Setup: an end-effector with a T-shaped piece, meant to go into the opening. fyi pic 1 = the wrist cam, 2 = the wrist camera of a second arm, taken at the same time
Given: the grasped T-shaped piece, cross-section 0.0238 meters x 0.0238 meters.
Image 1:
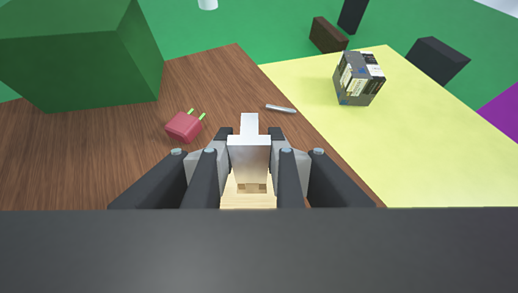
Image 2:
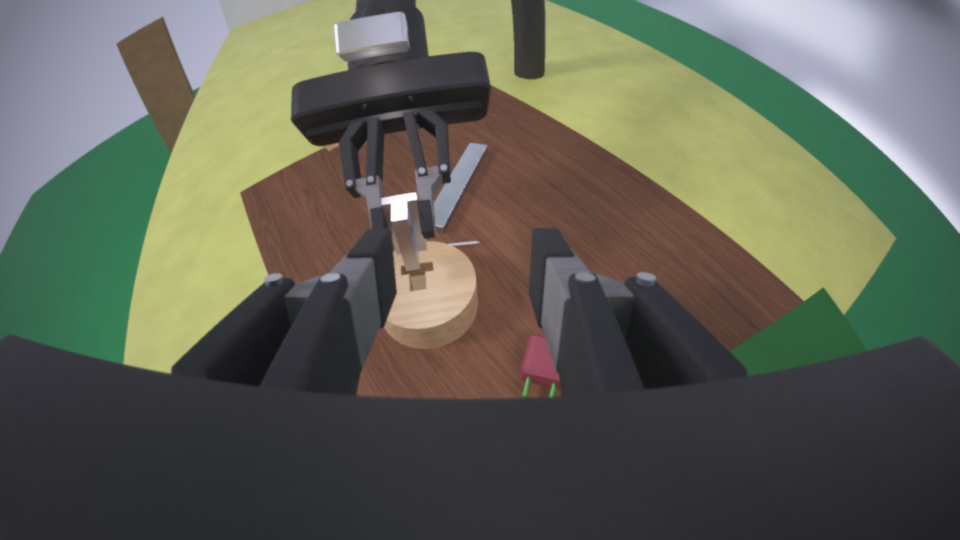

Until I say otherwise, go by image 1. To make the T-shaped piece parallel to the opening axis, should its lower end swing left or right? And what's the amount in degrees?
0.0°
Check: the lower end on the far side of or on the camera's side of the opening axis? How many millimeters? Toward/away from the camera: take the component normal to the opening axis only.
camera's side, 1 mm
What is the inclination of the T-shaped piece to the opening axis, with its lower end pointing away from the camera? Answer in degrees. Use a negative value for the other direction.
-0.4
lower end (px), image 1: (251,169)
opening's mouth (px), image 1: (251,179)
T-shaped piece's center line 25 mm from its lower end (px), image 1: (250,153)
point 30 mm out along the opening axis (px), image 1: (251,163)
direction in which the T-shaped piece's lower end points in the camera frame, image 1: [-0.01, 0.56, 0.83]
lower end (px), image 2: (412,257)
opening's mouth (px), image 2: (417,276)
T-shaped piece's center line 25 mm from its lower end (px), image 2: (406,235)
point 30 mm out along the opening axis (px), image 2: (410,252)
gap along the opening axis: 22 mm
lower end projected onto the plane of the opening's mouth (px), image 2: (417,275)
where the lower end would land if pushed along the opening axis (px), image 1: (252,180)
